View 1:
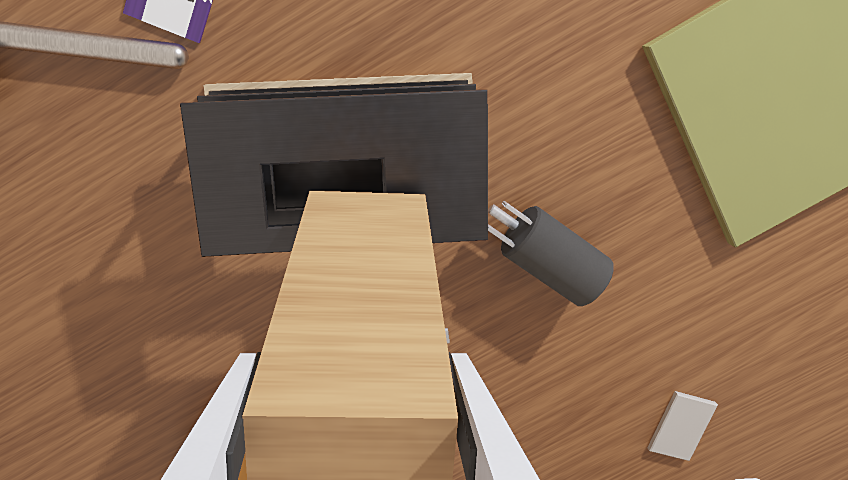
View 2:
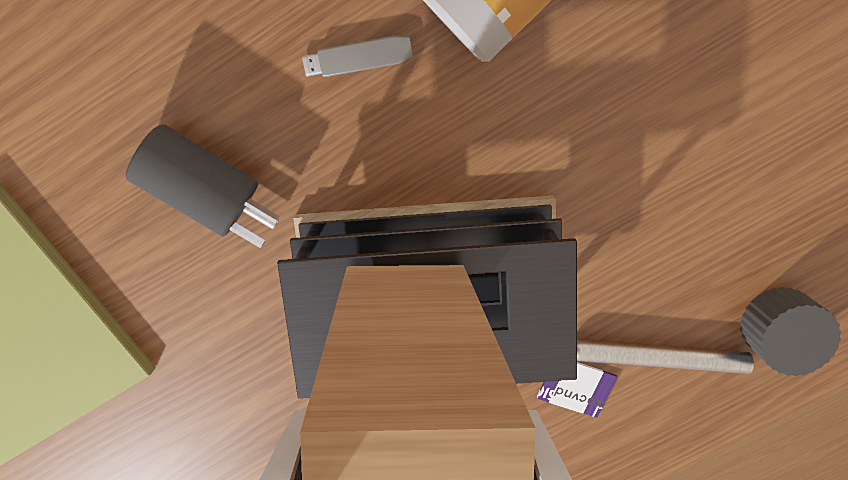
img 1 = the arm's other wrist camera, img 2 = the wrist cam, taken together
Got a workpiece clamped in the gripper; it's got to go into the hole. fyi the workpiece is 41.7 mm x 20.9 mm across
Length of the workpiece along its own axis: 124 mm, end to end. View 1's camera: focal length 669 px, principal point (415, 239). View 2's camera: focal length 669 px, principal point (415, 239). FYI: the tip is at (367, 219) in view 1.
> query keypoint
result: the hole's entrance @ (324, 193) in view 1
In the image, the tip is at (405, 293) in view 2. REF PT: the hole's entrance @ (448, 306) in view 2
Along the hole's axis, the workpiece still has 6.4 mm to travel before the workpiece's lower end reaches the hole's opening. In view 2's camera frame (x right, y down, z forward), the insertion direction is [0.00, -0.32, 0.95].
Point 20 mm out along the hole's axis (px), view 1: (322, 207)
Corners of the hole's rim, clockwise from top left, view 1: (261, 165), (383, 159), (386, 220), (267, 227)
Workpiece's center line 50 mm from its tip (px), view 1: (362, 283)
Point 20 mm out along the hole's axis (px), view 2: (450, 329)
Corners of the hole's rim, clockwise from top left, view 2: (385, 281), (506, 272), (508, 330), (391, 338)
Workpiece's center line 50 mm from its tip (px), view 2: (408, 341)
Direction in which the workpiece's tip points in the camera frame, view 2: [-0.03, -0.20, 0.98]
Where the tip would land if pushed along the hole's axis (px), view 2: (405, 287)
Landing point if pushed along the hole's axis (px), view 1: (367, 214)
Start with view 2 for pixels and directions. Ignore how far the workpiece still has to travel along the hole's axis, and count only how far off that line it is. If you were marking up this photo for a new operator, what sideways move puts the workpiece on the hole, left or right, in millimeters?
Right, 15.5 mm
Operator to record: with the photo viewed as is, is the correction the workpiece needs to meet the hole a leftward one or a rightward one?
Rightward
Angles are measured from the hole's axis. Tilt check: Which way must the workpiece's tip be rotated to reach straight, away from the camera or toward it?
The tip must be rotated 7° toward the camera.
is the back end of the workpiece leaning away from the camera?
no
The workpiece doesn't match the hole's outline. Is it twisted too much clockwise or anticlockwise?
clockwise
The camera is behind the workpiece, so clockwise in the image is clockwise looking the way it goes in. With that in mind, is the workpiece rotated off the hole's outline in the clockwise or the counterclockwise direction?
It's rotated off in the clockwise direction.
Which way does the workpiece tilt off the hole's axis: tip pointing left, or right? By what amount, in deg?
Left, 2 deg
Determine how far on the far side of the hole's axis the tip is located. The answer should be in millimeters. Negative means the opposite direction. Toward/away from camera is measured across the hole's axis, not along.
-8.4
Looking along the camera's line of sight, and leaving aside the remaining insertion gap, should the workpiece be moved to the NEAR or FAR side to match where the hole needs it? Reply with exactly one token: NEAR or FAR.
FAR
